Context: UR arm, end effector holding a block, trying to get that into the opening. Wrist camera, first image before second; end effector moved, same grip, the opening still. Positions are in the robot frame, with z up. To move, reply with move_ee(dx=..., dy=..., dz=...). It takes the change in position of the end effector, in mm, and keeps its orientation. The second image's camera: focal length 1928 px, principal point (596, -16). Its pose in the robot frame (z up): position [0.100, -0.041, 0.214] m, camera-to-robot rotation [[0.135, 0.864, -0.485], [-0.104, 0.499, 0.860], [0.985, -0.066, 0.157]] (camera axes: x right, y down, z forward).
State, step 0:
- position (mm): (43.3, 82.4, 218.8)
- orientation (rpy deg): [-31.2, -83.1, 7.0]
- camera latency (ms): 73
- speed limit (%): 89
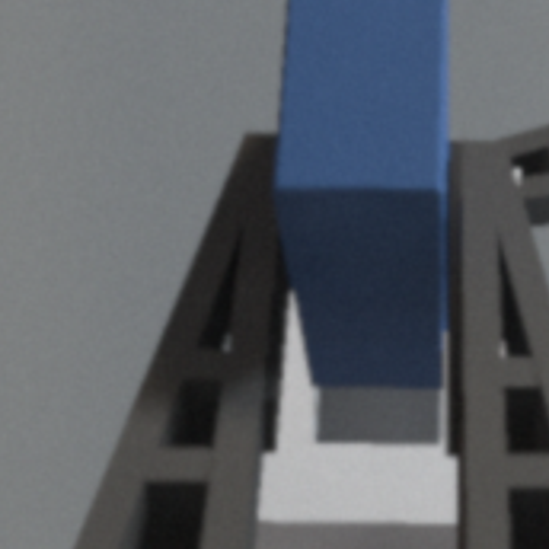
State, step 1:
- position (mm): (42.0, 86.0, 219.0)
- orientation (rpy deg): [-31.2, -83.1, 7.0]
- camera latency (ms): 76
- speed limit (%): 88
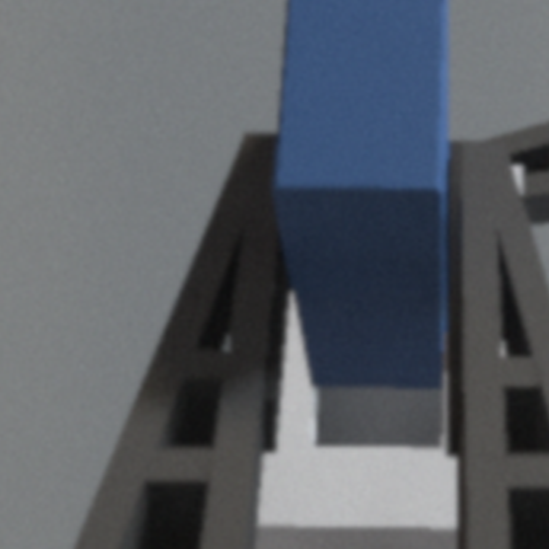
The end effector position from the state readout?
(42.0, 86.0, 219.0)
